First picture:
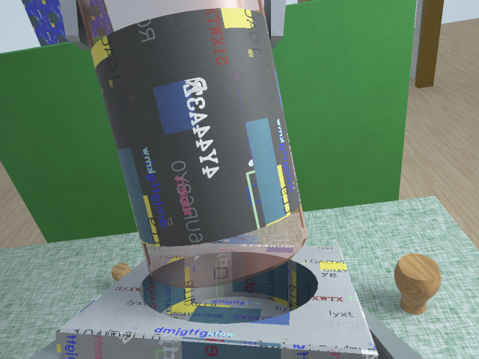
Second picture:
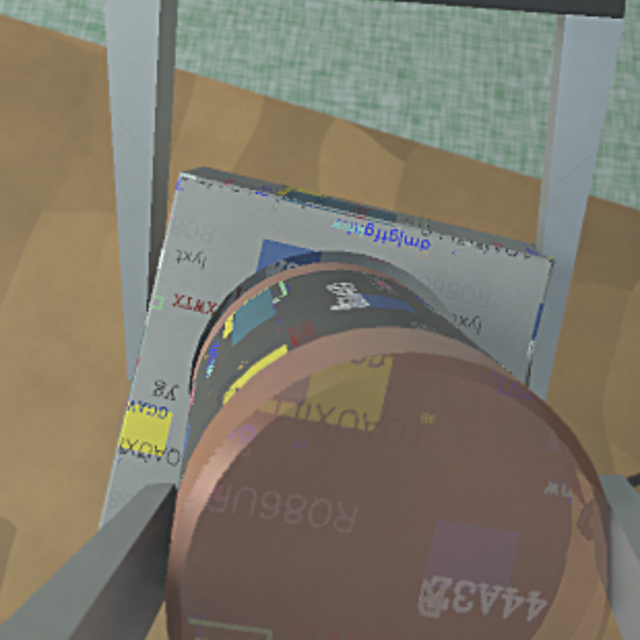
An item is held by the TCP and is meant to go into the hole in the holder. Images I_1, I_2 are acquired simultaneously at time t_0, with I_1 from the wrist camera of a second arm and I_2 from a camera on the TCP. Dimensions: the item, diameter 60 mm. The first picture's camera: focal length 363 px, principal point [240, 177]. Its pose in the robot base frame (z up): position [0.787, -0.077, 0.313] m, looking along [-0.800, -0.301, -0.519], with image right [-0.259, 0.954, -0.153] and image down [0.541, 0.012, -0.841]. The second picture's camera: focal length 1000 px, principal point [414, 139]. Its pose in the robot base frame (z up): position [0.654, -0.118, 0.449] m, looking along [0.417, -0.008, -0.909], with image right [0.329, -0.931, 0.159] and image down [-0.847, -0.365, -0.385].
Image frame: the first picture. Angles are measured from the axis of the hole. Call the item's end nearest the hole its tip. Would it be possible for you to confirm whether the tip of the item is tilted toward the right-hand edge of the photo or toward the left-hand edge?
It is tilted toward the right-hand edge.
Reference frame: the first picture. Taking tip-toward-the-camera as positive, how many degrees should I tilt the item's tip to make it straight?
2 degrees
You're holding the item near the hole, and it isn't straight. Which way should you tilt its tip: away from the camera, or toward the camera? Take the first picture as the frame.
toward
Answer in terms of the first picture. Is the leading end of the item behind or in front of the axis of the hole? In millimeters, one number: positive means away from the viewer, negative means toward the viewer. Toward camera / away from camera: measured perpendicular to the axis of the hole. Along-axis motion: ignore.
-3.2
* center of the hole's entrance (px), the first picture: [229, 279]
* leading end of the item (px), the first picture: [229, 252]
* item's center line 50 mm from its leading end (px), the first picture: [199, 121]
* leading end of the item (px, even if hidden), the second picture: [327, 394]
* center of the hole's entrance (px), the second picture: [332, 393]
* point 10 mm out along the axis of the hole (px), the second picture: [328, 405]
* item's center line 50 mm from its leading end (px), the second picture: [355, 466]
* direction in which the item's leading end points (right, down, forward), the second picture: [-0.18, 0.00, 0.98]
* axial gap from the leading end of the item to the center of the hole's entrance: 12.0 mm
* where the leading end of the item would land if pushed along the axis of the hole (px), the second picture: [331, 379]
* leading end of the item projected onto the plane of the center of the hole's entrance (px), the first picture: [229, 282]
